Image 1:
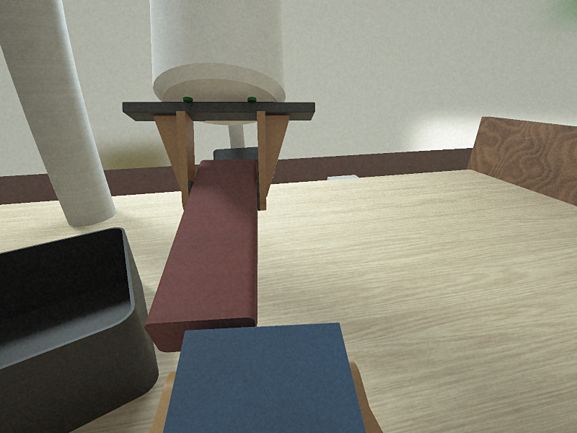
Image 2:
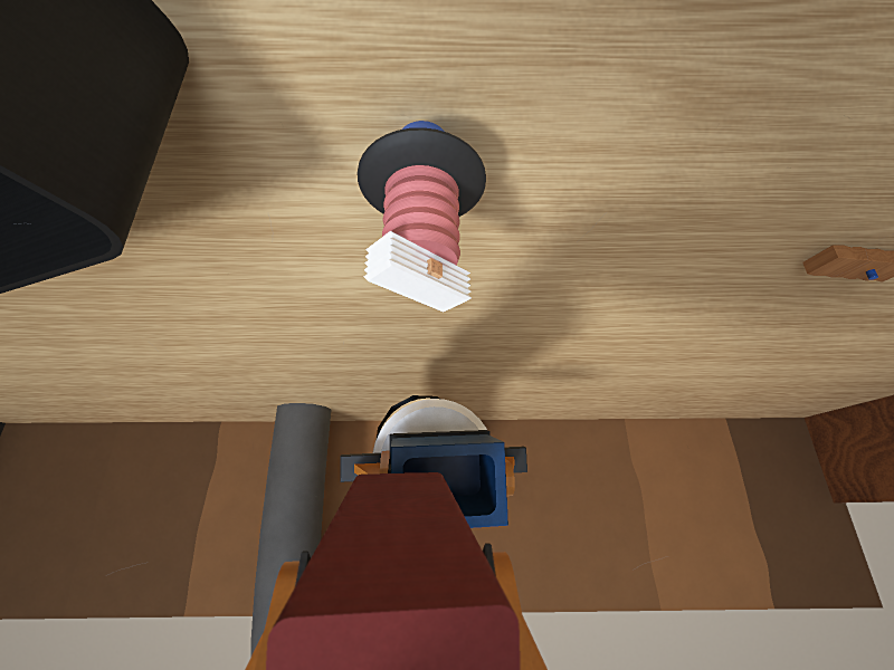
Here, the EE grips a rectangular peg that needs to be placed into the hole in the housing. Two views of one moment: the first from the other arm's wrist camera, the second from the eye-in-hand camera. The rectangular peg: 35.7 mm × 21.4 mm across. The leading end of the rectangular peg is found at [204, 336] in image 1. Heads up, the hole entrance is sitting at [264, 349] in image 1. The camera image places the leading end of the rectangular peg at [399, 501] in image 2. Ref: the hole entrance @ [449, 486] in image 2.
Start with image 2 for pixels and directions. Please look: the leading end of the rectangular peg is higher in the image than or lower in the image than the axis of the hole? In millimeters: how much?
lower, 4.3 mm
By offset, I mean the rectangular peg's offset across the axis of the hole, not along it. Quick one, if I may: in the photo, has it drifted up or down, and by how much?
Down, 4.3 mm
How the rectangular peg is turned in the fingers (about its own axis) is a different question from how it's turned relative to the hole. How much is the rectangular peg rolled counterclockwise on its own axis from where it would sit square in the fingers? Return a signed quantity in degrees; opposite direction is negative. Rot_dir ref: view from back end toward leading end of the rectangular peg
0
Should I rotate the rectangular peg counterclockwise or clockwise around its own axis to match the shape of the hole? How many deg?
counterclockwise, 2°
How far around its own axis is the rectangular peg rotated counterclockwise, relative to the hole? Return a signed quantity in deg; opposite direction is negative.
-2
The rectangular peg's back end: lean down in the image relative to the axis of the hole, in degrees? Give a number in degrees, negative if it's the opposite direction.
0
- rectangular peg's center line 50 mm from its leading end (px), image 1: [220, 235]
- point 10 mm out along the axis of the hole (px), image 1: [264, 322]
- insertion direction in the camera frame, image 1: [0.08, 0.65, -0.76]
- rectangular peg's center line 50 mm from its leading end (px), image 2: [398, 546]
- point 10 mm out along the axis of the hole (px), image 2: [452, 492]
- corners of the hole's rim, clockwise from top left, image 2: [402, 458], [494, 454], [496, 514], [403, 520]
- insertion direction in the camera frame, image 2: [-0.11, 0.15, 0.98]
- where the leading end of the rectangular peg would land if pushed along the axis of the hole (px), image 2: [399, 498]
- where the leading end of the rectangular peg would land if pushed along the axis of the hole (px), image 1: [202, 348]
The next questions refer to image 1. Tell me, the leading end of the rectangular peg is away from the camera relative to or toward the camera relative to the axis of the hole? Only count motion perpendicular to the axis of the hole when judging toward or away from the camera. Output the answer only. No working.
toward
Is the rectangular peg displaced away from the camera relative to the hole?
No
